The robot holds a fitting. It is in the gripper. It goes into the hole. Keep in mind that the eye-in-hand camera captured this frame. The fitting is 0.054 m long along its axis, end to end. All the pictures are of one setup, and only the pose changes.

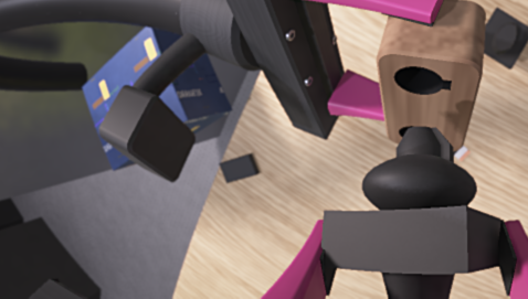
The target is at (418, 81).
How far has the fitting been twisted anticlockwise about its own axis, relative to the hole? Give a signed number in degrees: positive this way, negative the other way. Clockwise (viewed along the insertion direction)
23
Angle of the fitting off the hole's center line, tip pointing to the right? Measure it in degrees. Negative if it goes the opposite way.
-10
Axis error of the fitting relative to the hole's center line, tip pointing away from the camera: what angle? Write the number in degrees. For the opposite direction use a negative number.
-6
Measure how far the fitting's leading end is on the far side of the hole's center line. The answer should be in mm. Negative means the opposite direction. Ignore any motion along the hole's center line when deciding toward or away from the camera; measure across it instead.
0.2
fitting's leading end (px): (420, 130)

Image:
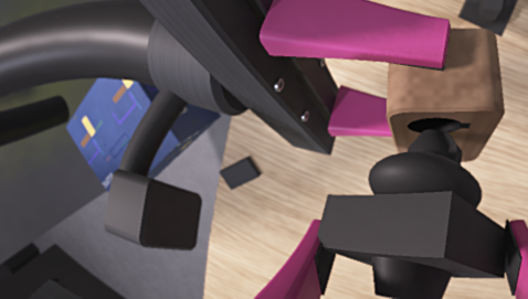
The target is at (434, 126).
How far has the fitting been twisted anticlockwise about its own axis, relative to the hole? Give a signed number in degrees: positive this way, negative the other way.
31
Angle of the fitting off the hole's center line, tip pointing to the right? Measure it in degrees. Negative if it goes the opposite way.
8
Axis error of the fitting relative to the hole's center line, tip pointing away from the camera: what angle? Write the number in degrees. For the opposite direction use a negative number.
11
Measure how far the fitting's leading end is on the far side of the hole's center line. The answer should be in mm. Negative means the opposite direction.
6.7
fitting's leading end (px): (433, 135)

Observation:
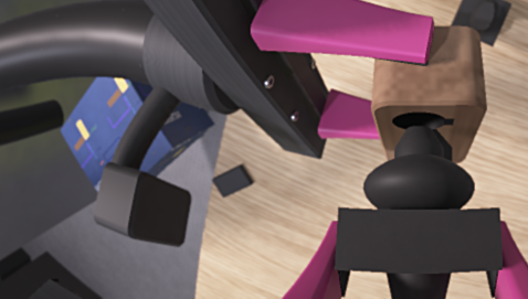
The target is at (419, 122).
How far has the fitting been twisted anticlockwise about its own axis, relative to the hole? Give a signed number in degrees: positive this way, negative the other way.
0
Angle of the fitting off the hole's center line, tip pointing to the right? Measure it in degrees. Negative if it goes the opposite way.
0
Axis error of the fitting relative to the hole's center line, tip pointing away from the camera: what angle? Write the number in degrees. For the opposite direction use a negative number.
0
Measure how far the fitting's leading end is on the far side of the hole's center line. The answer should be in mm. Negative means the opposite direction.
0.0
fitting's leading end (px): (419, 130)

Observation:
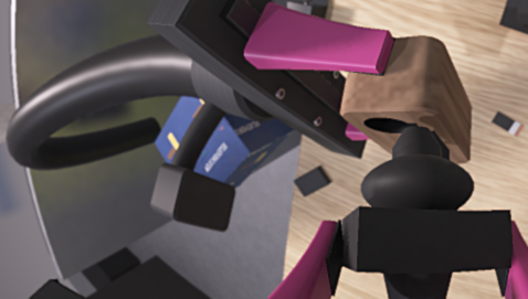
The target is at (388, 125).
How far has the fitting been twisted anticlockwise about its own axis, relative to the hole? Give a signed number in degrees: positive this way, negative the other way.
-33
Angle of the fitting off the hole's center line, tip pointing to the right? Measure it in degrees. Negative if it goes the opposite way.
-5
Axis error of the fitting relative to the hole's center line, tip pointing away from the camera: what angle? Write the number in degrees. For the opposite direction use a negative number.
2
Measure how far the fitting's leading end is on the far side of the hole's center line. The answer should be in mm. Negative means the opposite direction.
-12.2
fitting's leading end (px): (416, 130)

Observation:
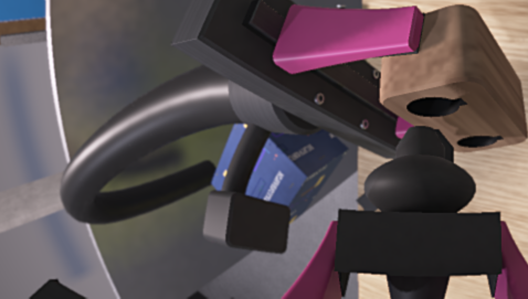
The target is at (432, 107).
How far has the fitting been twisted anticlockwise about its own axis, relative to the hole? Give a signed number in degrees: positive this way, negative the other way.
-27
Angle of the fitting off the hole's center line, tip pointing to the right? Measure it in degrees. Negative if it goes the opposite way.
1
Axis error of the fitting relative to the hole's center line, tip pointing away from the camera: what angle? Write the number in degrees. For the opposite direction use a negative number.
-2
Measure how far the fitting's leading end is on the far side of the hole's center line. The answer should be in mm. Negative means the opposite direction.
-1.7
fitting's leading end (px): (421, 129)

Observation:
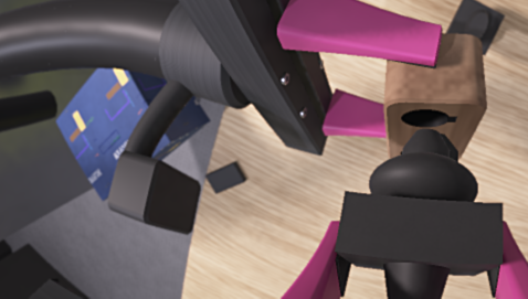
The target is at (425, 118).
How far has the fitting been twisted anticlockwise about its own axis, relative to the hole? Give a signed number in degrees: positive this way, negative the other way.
1
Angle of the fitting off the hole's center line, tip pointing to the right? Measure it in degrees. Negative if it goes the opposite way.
4
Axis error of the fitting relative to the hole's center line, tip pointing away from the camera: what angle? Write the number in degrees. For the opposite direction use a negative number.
6
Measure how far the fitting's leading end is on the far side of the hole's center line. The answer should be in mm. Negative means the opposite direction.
-7.7
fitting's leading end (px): (427, 134)

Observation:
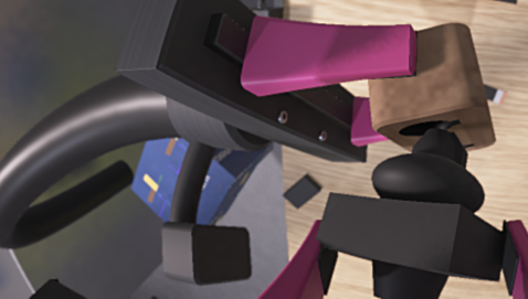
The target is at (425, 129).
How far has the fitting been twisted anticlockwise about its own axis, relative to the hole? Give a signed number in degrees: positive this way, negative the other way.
14
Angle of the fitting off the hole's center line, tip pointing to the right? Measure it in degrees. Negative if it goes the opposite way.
19
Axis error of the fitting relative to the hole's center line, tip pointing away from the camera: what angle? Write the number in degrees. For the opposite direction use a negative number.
10
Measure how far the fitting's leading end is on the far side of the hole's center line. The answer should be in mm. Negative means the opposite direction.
2.8
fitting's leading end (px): (439, 133)

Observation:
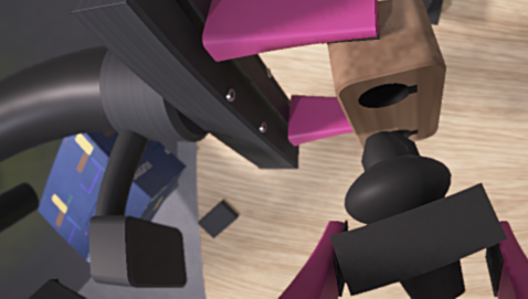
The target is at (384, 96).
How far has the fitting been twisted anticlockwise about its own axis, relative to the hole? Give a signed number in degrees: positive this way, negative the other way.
0
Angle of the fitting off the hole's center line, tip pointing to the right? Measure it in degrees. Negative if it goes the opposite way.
-6
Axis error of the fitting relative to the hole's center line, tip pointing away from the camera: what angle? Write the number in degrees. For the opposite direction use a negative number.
0
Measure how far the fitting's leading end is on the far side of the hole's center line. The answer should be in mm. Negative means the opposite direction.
2.7
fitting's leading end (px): (378, 136)
